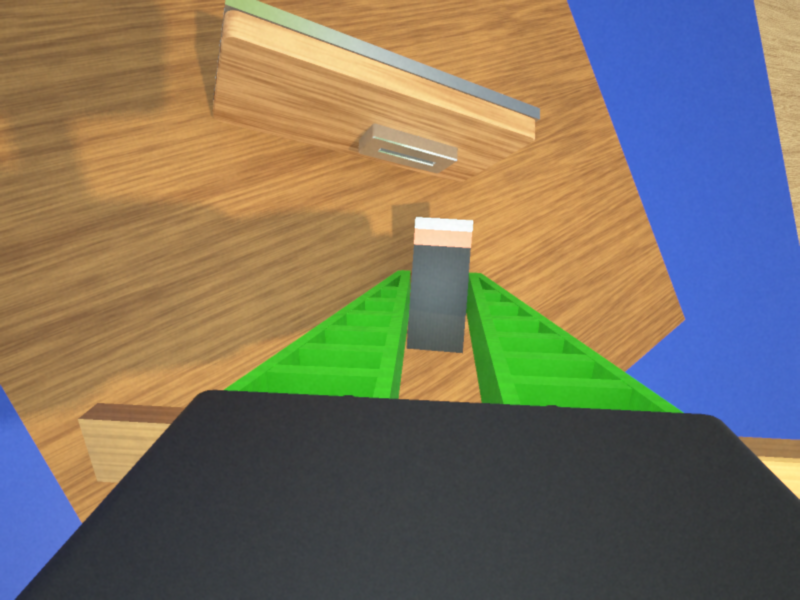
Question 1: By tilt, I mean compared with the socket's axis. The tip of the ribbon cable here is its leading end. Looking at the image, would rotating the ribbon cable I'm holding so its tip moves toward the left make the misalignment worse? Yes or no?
No

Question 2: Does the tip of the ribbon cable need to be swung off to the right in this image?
No.

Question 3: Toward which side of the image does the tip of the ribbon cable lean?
Right

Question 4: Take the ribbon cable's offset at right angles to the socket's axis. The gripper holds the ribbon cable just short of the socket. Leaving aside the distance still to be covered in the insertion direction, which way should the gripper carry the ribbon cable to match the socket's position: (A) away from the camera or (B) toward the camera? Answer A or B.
B

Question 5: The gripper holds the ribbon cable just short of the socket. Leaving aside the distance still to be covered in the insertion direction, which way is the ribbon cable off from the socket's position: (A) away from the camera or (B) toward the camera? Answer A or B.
A

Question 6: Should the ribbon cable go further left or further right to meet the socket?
left

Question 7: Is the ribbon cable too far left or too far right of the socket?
right

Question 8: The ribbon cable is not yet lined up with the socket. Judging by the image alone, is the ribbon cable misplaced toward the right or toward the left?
Toward the right

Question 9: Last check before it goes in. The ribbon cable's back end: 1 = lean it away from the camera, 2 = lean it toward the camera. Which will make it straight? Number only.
2

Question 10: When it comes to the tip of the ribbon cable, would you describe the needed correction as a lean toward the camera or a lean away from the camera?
Away
